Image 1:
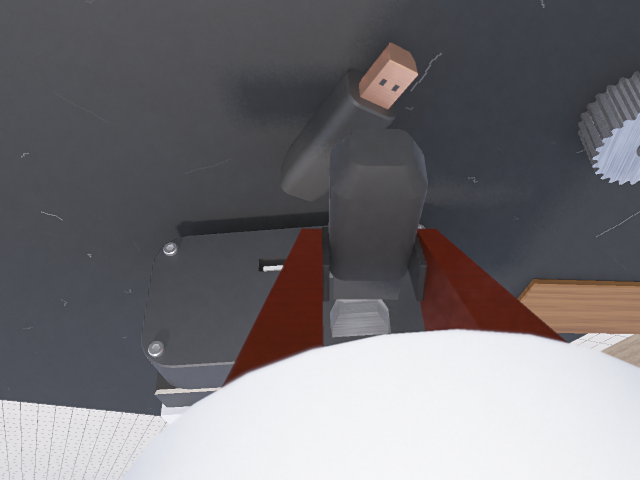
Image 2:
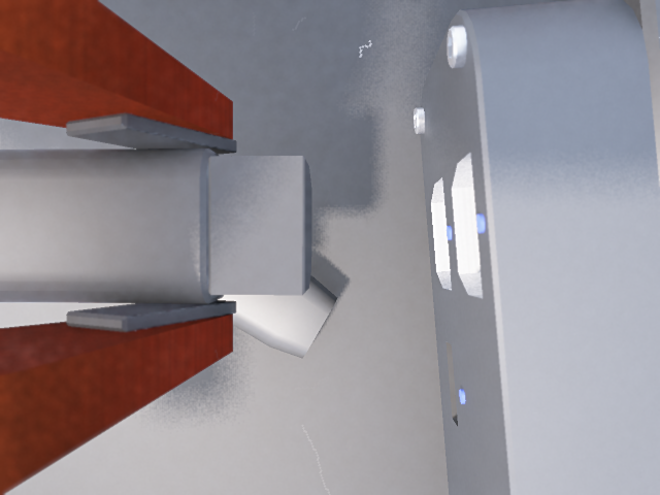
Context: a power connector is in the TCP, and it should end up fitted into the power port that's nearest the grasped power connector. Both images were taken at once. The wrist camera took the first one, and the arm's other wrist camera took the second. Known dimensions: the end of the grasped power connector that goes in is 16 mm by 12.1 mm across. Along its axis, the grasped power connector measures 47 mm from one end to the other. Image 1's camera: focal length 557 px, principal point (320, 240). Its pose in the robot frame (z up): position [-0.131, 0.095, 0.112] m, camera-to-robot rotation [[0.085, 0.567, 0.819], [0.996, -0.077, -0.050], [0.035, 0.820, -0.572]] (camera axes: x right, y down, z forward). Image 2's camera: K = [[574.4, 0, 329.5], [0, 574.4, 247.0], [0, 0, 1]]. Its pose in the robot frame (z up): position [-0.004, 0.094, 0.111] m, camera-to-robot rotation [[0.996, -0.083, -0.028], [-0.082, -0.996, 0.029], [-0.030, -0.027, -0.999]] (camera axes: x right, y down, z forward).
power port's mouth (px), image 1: (359, 314)
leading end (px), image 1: (364, 279)
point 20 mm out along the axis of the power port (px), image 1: (357, 278)
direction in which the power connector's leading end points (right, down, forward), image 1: [0.00, 0.58, 0.82]
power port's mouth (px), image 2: (464, 228)
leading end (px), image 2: (308, 227)
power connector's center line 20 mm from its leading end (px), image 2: (150, 226)
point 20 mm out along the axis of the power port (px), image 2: (304, 240)
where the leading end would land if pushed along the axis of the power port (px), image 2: (463, 215)
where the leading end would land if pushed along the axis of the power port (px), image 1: (365, 314)
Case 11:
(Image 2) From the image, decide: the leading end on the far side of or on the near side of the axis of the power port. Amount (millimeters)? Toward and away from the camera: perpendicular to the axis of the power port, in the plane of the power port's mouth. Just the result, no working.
0 mm
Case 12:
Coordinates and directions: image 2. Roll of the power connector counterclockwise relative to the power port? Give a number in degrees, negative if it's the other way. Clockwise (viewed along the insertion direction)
-2
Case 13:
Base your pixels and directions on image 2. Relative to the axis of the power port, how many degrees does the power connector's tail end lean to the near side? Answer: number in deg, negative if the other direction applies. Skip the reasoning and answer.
-1
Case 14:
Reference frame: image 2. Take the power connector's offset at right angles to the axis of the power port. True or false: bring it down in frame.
True
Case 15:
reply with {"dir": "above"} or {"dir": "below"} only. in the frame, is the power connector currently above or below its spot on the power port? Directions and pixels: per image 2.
{"dir": "above"}
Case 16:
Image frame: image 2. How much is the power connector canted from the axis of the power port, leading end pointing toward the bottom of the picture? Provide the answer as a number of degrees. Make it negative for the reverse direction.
4
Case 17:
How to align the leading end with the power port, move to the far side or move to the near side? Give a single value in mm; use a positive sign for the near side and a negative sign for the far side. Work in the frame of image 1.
0
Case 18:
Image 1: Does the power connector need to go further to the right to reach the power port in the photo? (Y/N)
N
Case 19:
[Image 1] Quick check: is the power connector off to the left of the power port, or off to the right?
It's off to the right.
